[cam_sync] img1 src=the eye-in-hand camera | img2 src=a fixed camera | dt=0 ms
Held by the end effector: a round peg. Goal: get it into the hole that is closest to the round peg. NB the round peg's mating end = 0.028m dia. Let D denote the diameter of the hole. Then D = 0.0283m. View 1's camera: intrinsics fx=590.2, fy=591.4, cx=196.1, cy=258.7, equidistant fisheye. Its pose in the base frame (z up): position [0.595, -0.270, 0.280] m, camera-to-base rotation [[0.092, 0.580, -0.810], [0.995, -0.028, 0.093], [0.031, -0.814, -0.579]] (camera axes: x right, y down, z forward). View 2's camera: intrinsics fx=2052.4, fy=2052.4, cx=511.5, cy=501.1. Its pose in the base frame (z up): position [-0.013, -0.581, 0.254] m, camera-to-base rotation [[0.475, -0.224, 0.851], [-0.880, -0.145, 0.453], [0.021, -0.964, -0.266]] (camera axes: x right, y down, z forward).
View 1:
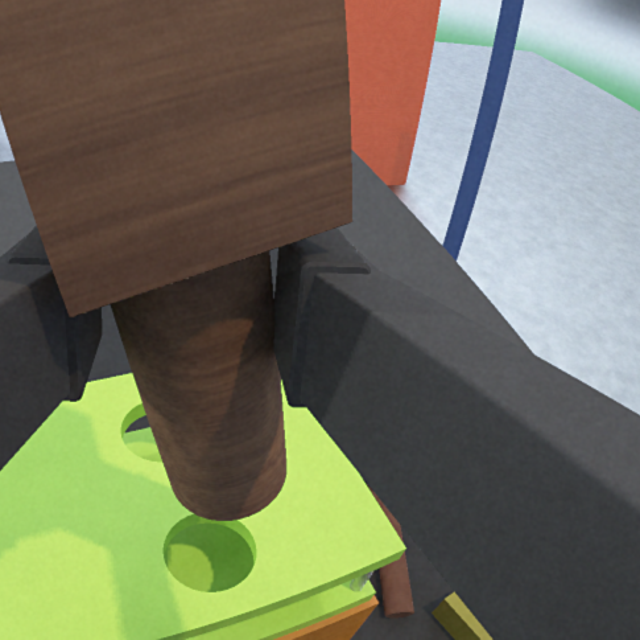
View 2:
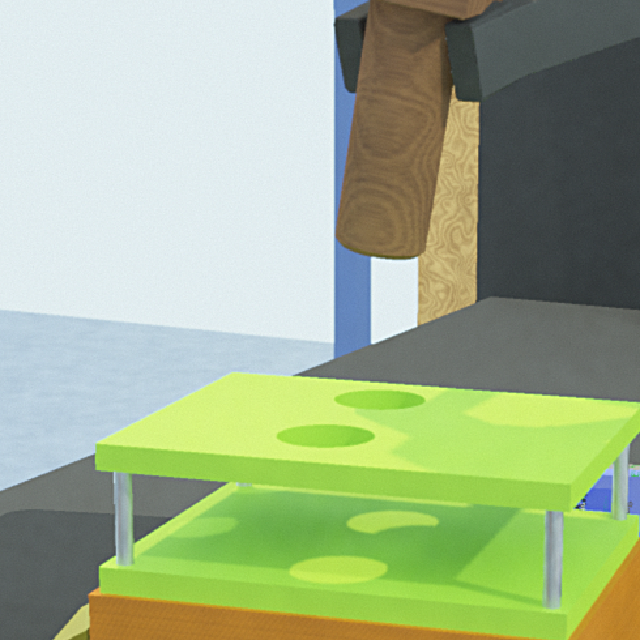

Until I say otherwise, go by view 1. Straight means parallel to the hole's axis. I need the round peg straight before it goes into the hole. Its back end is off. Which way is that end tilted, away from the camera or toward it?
Toward the camera.
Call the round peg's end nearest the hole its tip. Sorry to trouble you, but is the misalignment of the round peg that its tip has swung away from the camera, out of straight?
Yes
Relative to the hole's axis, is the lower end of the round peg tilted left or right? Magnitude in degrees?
10° right
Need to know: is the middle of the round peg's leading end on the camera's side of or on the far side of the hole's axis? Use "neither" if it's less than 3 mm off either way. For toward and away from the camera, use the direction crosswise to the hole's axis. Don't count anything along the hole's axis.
neither
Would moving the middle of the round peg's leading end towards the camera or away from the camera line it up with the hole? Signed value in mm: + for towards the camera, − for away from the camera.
-2.0
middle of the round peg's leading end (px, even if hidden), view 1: (228, 474)
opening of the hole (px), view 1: (210, 550)
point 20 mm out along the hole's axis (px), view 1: (213, 519)
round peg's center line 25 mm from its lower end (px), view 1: (215, 410)
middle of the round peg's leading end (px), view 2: (379, 248)
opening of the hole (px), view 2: (379, 399)
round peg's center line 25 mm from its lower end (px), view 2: (392, 168)
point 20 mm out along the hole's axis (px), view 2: (380, 335)
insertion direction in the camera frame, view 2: [-0.02, 0.96, 0.27]
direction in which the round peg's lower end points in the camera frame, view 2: [-0.18, 0.92, 0.35]
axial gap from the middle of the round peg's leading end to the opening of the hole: 46.2 mm
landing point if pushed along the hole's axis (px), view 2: (378, 397)
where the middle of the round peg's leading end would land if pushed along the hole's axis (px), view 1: (217, 557)
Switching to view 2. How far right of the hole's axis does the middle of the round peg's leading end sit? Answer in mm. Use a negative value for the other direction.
-0.4
